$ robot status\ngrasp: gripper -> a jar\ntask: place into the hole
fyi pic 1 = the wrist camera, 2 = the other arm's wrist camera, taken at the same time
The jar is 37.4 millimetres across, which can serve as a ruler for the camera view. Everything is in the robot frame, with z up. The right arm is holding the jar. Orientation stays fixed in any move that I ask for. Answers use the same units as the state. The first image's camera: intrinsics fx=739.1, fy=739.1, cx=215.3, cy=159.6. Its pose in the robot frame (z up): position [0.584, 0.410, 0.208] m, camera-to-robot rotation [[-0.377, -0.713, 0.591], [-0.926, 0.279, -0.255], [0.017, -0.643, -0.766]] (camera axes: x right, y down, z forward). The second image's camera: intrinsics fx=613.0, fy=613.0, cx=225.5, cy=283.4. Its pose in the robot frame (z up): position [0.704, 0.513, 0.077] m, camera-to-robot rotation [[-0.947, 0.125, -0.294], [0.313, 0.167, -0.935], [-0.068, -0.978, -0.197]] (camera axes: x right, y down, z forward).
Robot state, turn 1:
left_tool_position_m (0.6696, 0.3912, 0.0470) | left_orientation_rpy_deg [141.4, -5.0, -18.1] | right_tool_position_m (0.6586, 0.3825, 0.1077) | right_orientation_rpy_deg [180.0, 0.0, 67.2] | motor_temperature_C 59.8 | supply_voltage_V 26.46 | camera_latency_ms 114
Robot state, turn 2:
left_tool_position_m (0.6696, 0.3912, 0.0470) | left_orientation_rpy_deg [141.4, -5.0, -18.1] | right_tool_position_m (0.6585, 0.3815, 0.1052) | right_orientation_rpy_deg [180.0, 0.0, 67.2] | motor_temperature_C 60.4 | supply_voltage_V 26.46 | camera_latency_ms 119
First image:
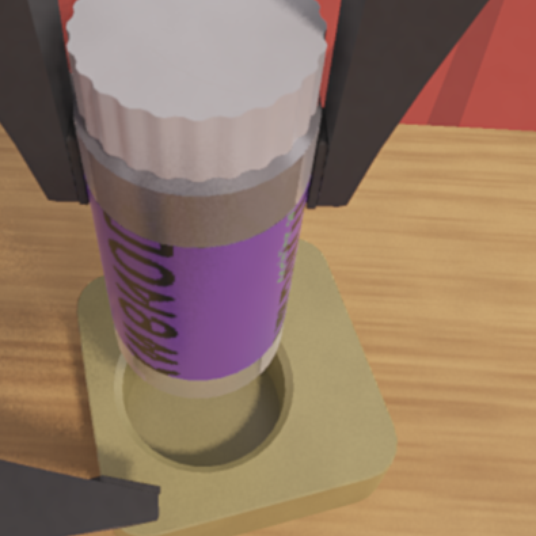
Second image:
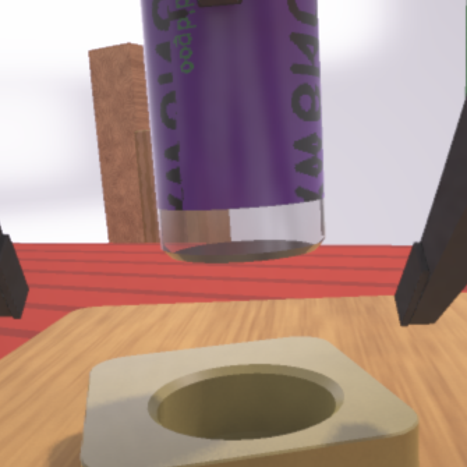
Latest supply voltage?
26.46 V

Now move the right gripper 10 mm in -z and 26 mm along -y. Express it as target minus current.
(0.0000, -0.0260, -0.0100)

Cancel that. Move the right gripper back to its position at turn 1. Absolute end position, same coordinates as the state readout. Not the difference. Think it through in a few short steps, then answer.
Now at (0.6585, 0.3815, 0.1052)
Move by (0.0001, 0.0010, 0.0025)
x: 0.6585 + 0.0001 = 0.6586
y: 0.3815 + 0.0010 = 0.3825
z: 0.1052 + 0.0025 = 0.1077
Answer: (0.6586, 0.3825, 0.1077)
